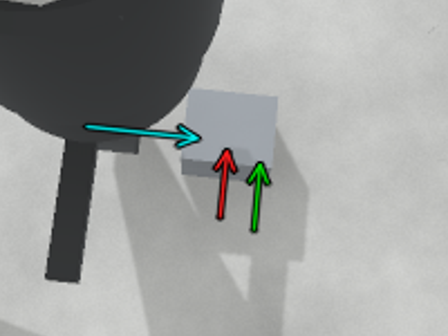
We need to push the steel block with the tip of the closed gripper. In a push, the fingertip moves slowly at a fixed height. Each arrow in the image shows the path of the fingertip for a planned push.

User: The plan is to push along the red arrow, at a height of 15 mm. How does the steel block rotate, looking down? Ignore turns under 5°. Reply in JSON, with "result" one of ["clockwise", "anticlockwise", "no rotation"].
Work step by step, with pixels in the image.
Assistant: The push goes from (220, 217) to (227, 151).
In the image, it goes mostly up.
The center of mass is at (228, 137).
The push's line passes through the center of mass.
Pushing up, through the center of mass, slides it with almost no turn.
Answer: {"result": "no rotation"}
